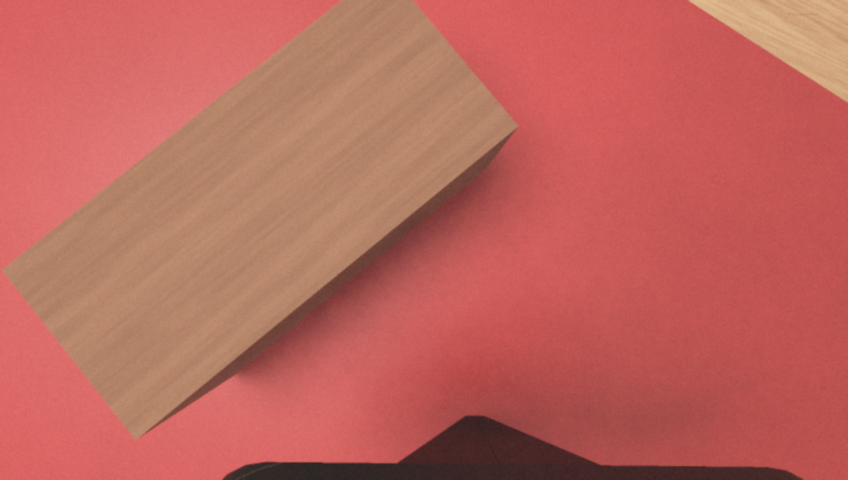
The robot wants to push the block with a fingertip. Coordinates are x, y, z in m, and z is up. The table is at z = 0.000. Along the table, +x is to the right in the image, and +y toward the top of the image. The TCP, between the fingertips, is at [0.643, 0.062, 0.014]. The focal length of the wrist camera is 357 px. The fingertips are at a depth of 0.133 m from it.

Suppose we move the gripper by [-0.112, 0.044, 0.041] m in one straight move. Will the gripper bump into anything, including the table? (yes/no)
yes
